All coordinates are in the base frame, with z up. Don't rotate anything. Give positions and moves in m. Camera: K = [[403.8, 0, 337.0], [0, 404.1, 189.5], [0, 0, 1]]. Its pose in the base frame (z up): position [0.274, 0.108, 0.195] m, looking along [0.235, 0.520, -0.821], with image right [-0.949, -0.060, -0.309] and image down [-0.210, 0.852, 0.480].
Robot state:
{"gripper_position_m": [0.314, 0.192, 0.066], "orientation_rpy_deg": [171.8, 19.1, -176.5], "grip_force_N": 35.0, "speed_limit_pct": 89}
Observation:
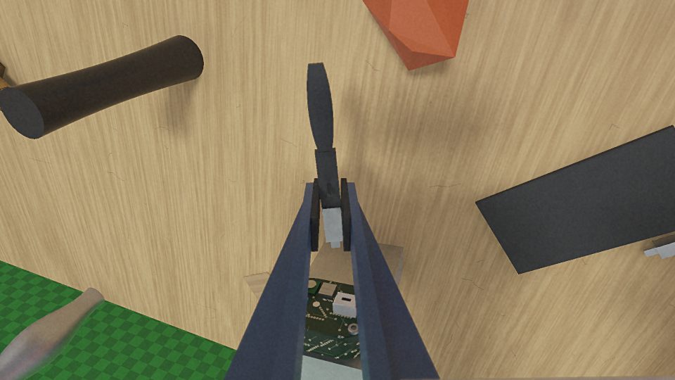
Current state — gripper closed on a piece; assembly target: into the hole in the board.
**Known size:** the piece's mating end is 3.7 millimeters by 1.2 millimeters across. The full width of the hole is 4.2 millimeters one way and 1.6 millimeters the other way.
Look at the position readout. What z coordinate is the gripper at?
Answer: 0.066 m

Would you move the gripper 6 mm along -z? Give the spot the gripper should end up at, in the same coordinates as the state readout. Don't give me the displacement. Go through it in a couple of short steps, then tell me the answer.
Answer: Now at [0.314, 0.192, 0.066]
Move by [0.000, 0.000, -0.006]
x: 0.314 + 0.000 = 0.314
y: 0.192 + 0.000 = 0.192
z: 0.066 - 0.006 = 0.060
Answer: [0.314, 0.192, 0.060]

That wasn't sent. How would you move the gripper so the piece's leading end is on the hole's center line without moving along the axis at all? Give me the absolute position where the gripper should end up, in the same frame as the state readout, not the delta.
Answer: [0.311, 0.192, 0.065]
